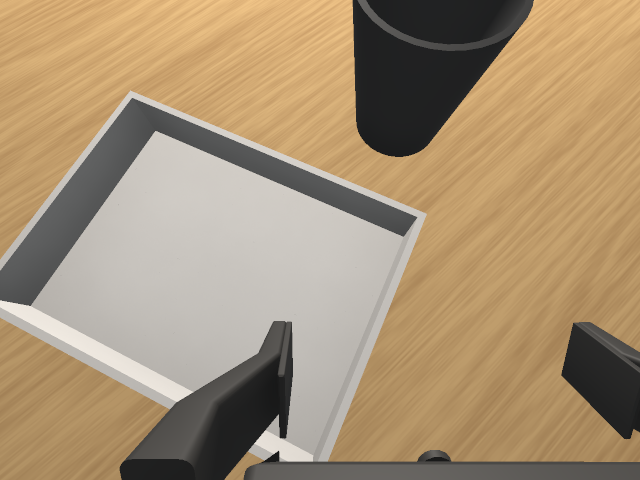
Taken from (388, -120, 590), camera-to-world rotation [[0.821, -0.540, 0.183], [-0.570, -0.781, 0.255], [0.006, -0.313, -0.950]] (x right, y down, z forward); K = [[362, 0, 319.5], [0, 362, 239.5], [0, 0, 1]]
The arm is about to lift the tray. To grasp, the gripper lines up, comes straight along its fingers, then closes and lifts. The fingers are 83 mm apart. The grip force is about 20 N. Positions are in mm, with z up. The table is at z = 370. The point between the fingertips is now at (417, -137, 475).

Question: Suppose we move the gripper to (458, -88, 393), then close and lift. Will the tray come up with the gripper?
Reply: Yes.

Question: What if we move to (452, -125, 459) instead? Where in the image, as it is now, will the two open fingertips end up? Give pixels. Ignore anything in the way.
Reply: (355, 266) and (578, 267)

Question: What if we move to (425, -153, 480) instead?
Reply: (343, 378) and (634, 379)

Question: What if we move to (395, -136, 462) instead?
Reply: (236, 384) and (489, 385)

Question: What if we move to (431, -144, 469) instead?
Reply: (343, 341) and (600, 341)

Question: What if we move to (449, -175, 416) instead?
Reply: (407, 382) and (591, 382)

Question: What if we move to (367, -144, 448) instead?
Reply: (186, 455) and (427, 455)

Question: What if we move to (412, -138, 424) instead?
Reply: (290, 359) and (481, 360)
